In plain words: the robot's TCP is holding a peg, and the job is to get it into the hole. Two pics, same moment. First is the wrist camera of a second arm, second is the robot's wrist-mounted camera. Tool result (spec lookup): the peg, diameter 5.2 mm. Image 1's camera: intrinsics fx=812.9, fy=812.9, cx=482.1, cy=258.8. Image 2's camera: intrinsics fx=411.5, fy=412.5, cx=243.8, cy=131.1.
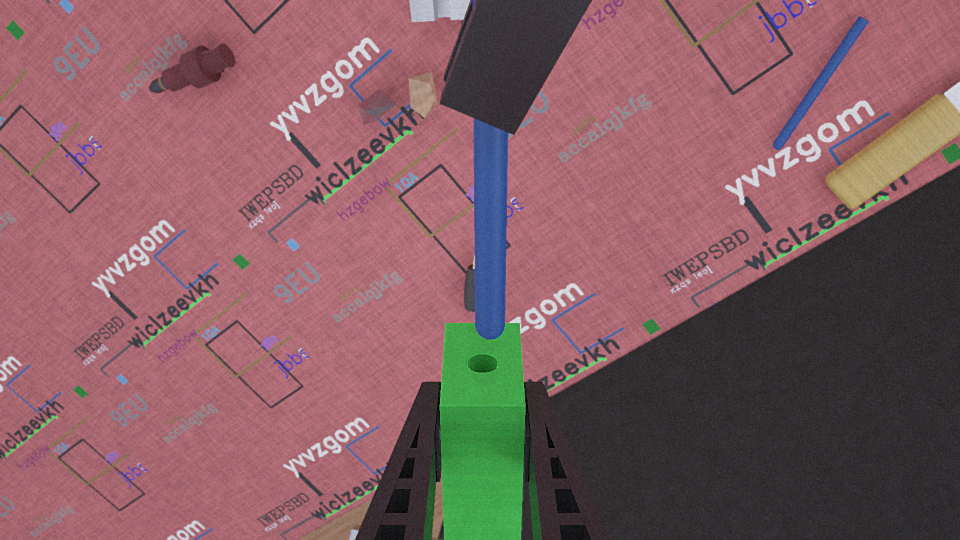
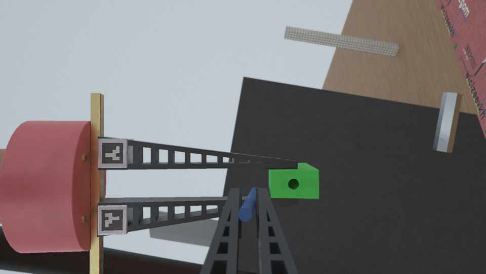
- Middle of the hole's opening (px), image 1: (482, 362)
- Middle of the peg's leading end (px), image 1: (489, 336)
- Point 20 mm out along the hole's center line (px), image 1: (482, 282)
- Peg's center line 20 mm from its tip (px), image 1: (490, 239)
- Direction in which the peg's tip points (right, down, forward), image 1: [0.00, 0.84, 0.54]
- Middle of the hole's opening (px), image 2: (293, 184)
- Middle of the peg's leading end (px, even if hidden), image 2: (255, 191)
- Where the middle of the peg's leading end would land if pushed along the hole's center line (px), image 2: (256, 186)
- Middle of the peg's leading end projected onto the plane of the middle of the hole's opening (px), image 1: (489, 434)
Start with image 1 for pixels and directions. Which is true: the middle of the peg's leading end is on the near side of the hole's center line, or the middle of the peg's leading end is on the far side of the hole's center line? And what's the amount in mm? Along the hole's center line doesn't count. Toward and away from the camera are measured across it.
Near side, 23 mm
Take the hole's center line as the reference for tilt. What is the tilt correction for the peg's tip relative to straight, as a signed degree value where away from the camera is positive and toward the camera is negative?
-2°
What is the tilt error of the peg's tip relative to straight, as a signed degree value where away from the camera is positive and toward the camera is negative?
+2°
